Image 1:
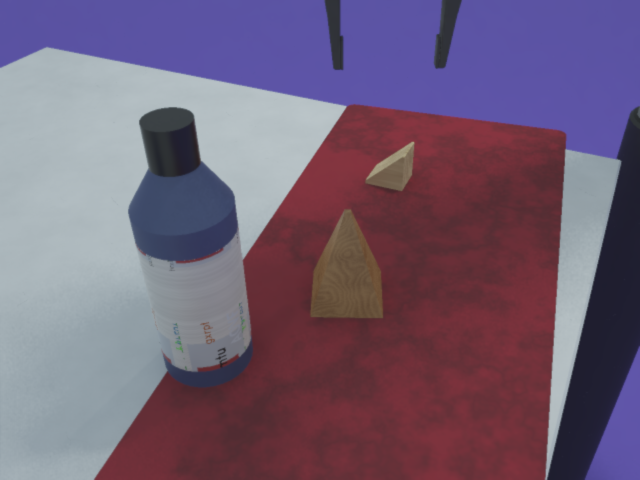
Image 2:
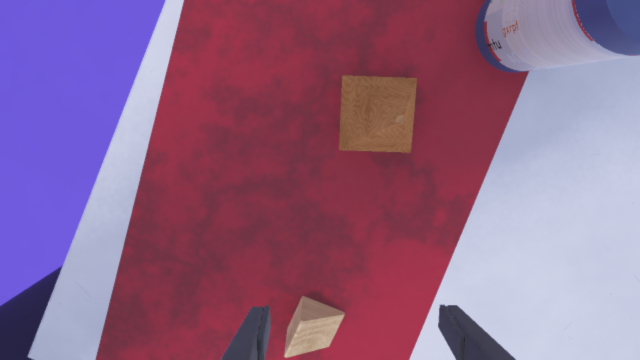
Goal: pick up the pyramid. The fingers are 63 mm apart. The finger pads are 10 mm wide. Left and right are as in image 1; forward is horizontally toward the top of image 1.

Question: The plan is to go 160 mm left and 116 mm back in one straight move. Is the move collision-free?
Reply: No.
